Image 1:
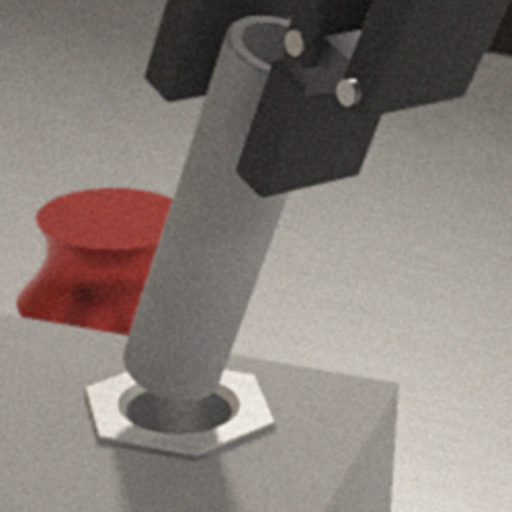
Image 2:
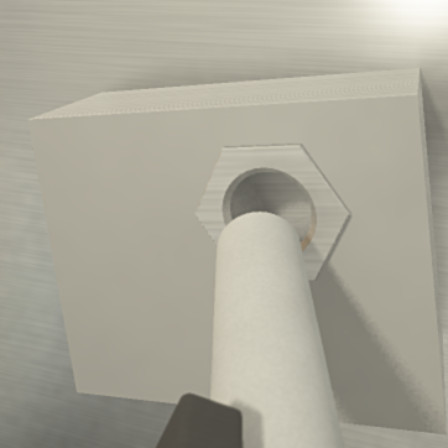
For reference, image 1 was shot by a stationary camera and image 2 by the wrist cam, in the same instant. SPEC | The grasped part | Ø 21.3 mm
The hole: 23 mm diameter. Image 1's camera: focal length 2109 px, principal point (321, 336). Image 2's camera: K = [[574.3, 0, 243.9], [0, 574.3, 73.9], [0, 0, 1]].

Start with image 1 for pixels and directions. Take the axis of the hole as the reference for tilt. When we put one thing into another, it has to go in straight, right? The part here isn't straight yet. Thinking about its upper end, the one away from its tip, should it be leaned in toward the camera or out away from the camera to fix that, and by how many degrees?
Out away from the camera, 13 degrees.
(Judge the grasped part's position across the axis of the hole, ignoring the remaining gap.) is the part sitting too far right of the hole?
no
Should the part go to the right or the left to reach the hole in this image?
The right
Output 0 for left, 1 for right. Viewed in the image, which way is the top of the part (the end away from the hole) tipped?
1
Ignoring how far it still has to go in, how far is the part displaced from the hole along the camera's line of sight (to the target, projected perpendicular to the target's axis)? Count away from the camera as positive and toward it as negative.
-4.3 mm
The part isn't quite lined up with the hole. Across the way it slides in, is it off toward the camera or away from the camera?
toward
